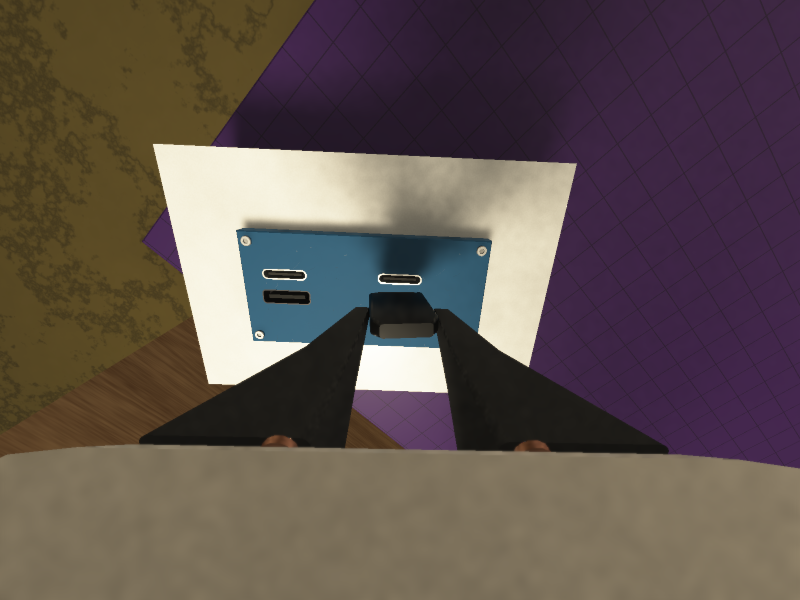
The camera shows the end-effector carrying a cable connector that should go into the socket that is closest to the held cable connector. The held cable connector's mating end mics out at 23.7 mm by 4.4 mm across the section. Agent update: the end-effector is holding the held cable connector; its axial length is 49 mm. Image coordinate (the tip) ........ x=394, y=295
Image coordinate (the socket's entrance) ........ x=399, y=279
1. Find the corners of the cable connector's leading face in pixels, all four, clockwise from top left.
x=372, y=292, x=416, y=291, x=415, y=299, x=372, y=300

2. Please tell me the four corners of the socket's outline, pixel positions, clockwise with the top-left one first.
x=379, y=274, x=420, y=276, x=419, y=284, x=379, y=282

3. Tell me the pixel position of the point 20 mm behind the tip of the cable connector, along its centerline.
x=398, y=307

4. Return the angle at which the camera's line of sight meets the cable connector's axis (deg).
17

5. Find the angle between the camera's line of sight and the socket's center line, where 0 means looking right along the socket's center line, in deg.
17

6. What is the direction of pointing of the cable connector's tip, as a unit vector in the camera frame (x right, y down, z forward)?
[-0.11, -0.29, 0.95]

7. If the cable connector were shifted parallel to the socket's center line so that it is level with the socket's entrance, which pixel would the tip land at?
x=395, y=287

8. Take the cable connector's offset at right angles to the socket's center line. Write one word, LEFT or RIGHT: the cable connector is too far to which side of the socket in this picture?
LEFT

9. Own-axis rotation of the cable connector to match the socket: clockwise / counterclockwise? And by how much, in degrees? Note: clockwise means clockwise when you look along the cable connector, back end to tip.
1° clockwise

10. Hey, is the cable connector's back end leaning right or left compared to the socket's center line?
Right

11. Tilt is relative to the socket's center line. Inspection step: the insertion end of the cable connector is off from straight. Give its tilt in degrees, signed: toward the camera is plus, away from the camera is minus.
-5°

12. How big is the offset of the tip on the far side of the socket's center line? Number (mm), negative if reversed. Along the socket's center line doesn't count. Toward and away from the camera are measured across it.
5

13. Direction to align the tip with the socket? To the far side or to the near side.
Near side
